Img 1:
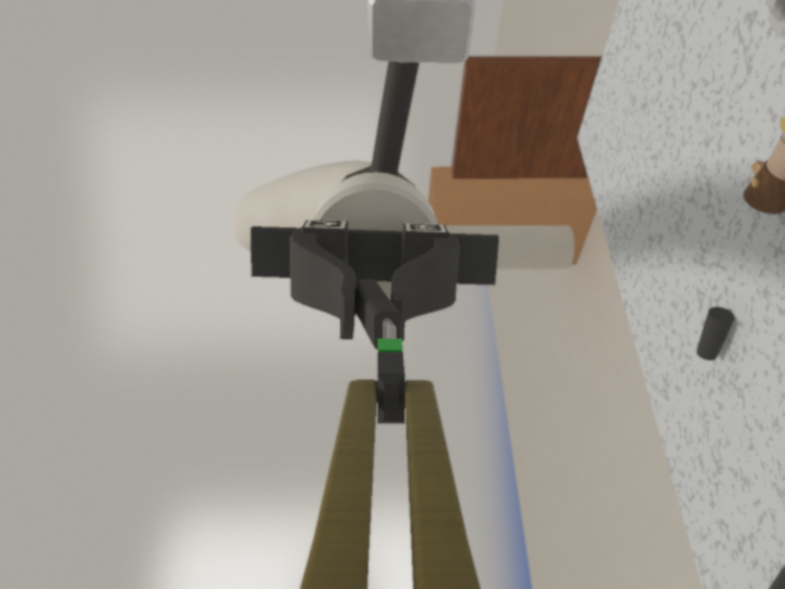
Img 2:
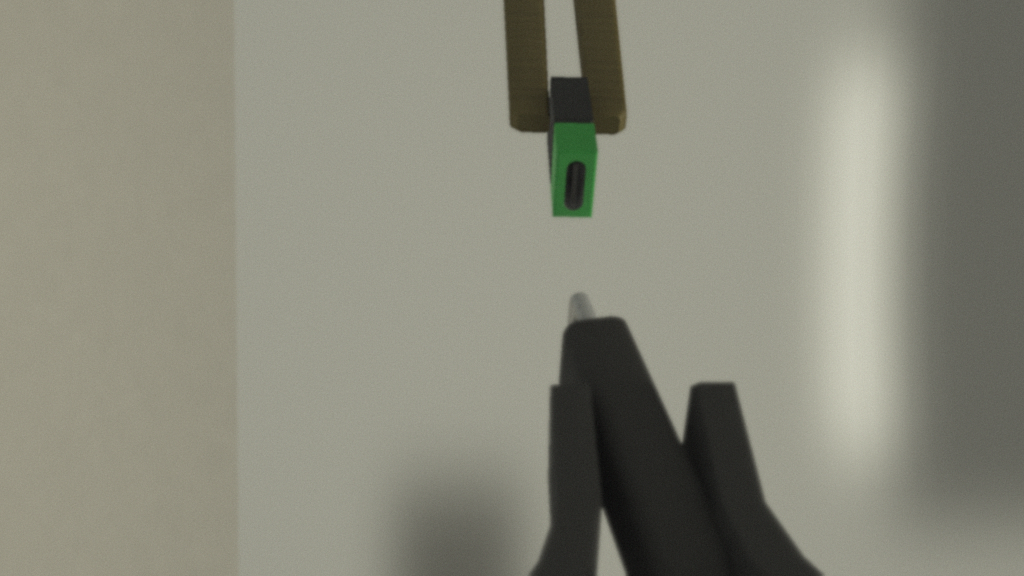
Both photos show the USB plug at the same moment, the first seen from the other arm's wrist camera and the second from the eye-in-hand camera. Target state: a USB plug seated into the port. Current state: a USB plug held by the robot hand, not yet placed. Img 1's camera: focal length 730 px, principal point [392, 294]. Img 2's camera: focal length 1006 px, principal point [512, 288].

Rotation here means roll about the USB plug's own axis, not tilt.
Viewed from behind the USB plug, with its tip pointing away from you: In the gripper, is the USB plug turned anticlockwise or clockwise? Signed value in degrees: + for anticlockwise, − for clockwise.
-2.3

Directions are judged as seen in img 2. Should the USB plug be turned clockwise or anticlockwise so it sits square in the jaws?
anticlockwise
